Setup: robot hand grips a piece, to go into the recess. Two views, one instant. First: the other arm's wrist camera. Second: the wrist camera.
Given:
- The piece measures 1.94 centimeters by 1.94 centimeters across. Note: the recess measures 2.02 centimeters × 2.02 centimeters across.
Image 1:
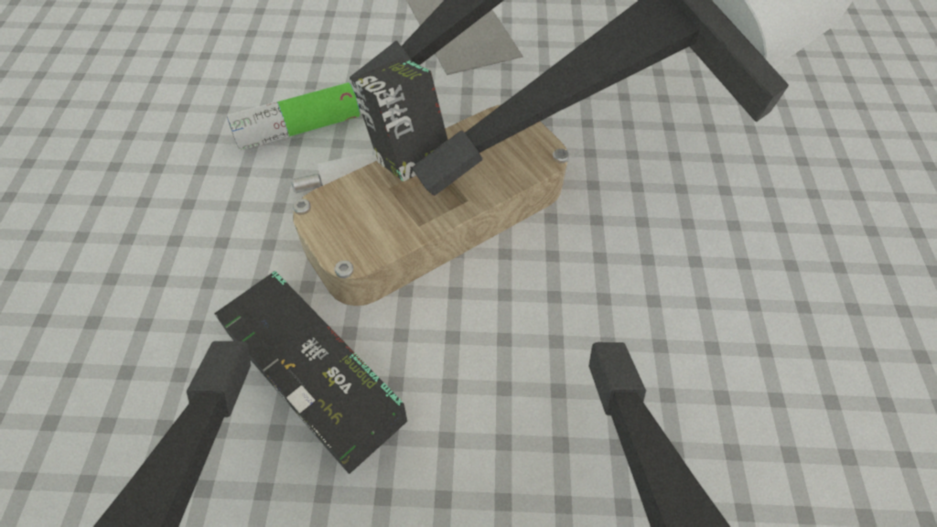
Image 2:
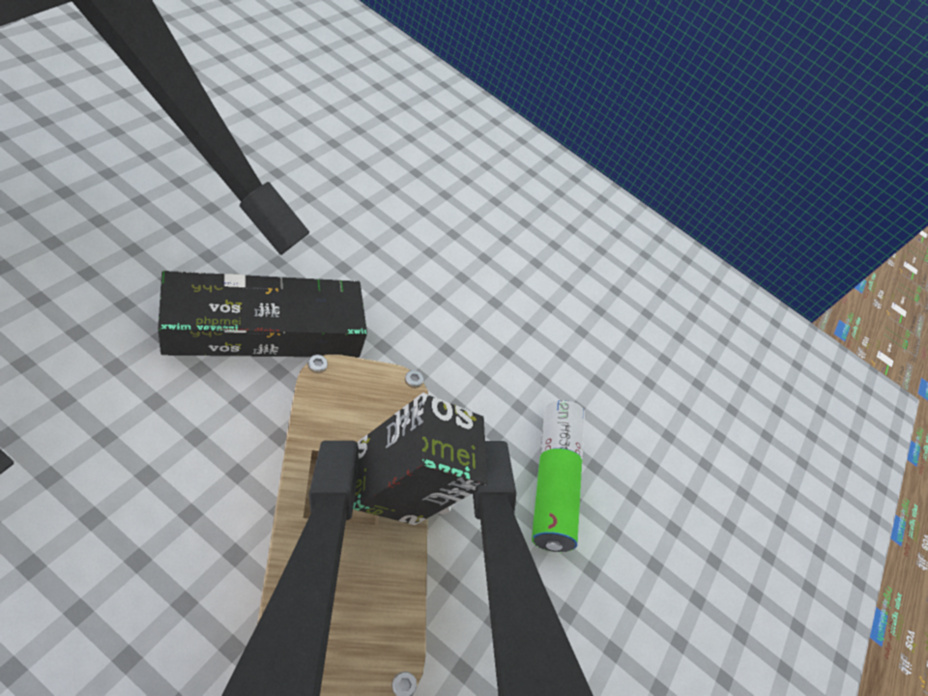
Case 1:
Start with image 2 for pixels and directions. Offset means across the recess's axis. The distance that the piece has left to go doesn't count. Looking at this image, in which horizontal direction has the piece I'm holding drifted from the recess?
To the right.

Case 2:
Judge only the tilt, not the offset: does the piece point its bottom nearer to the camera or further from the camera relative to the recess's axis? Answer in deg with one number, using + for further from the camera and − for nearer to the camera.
-7.6

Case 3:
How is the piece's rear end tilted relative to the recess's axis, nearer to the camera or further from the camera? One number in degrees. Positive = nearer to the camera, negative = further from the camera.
-7.6

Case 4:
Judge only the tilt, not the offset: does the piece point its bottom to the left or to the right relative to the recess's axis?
Left
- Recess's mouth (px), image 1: (428, 194)
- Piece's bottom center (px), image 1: (414, 160)
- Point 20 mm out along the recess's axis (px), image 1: (425, 154)
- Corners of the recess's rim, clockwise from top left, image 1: (388, 188), (437, 164), (468, 200), (418, 226)
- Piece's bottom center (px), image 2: (385, 483)
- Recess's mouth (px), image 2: (344, 487)
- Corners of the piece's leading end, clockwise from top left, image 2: (356, 442), (415, 460), (414, 525), (352, 509)
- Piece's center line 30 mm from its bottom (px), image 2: (453, 440)
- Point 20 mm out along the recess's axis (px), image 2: (357, 455)
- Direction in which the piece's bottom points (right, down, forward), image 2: [-0.62, 0.47, 0.63]
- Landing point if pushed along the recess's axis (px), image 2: (379, 494)
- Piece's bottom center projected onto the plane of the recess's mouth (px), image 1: (415, 174)
